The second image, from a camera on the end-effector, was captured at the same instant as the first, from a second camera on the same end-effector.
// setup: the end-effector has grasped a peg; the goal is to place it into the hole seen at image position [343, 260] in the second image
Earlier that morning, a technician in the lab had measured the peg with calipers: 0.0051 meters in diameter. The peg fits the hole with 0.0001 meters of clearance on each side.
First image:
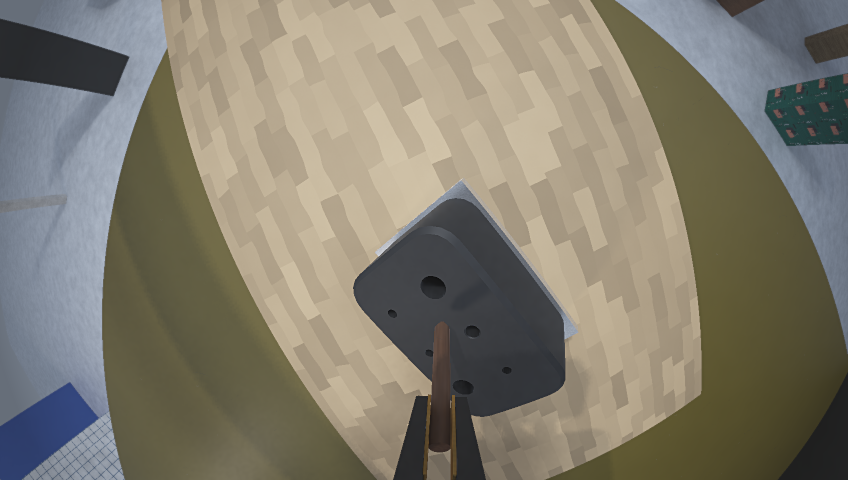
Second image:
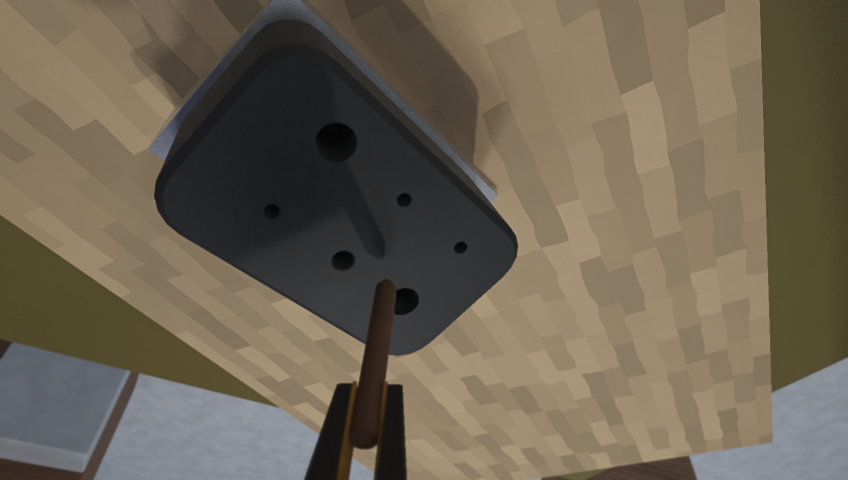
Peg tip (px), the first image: (442, 323)
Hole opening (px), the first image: (472, 332)
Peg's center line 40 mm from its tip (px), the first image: (440, 425)
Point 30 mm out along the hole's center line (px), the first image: (449, 395)
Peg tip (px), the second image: (387, 282)
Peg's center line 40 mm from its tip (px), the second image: (367, 409)
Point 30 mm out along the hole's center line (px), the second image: (361, 342)
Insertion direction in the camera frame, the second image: [-0.25, -0.50, 0.83]
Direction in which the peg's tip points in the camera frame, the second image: [0.02, -0.50, 0.87]
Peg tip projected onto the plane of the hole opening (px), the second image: (383, 271)
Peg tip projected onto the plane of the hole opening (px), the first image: (445, 315)
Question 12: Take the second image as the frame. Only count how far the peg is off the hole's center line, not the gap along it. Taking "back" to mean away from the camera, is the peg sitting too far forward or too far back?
too far back
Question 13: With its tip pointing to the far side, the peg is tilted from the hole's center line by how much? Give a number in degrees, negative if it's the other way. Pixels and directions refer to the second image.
4.2
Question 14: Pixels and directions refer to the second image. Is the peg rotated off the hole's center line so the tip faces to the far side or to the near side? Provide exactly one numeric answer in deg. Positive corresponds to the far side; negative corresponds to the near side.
4.2
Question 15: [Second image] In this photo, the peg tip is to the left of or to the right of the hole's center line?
Right
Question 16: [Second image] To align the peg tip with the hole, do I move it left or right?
Left
